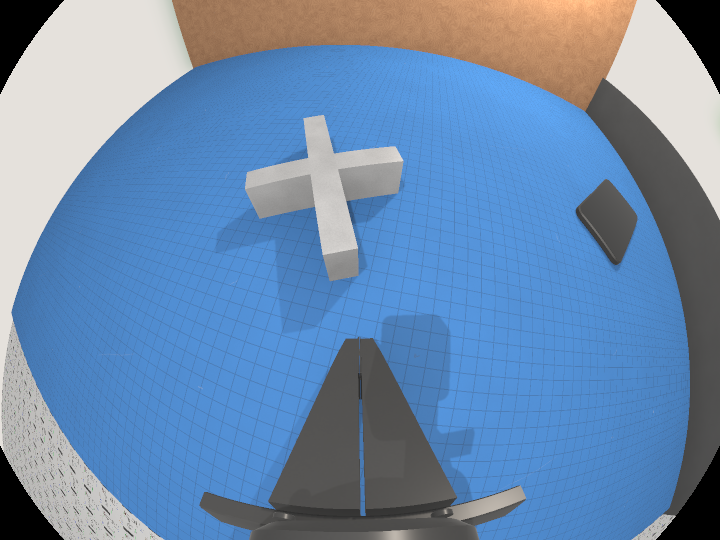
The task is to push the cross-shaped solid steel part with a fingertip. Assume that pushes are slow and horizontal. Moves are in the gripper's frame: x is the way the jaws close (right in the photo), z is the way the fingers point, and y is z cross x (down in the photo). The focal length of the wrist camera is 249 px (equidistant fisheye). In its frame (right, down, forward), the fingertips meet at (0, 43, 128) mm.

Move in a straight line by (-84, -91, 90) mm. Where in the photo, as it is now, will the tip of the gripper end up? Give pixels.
(253, 184)

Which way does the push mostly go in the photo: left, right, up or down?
up

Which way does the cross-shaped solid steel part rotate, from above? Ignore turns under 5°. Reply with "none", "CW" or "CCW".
CW
